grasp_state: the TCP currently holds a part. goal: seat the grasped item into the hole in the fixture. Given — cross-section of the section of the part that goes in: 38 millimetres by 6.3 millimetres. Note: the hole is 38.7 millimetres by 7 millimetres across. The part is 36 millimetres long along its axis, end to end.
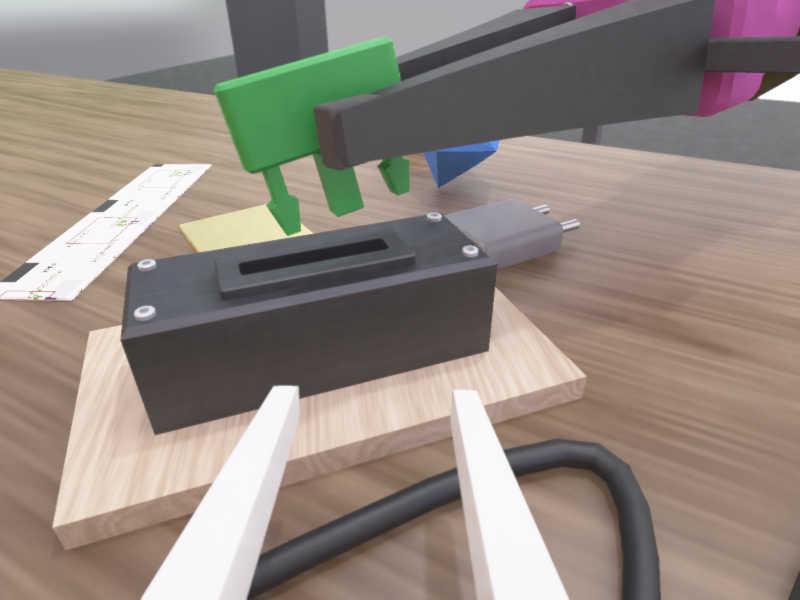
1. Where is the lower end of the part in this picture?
(347, 210)
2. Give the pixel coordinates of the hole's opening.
(315, 255)
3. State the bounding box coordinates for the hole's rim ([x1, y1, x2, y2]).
[237, 237, 390, 275]
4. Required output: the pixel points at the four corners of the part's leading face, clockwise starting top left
(282, 229), (401, 186), (411, 191), (287, 236)
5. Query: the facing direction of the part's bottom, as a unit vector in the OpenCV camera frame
[0.23, 0.85, 0.48]
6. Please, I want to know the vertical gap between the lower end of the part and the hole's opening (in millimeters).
9.8 mm
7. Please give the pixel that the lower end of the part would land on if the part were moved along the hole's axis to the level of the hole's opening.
(349, 244)
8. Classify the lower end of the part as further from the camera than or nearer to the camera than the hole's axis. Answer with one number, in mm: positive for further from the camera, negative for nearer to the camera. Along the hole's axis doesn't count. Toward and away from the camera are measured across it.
5.0
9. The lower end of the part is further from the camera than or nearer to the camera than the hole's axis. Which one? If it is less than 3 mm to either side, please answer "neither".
Further
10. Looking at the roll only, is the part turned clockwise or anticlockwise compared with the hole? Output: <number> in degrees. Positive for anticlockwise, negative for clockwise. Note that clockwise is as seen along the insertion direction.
3
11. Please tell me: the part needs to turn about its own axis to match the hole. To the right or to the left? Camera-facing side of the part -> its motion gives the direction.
Left
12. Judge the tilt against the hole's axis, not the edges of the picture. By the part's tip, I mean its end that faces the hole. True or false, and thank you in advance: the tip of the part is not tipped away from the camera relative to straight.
True
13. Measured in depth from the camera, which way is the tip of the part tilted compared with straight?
Toward the camera
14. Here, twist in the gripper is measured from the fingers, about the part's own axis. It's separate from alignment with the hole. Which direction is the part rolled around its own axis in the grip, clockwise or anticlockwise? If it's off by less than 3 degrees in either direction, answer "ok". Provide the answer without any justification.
Clockwise
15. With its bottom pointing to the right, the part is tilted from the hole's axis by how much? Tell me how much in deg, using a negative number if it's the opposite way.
12
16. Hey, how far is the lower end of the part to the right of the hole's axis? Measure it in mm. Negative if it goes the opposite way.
9.2
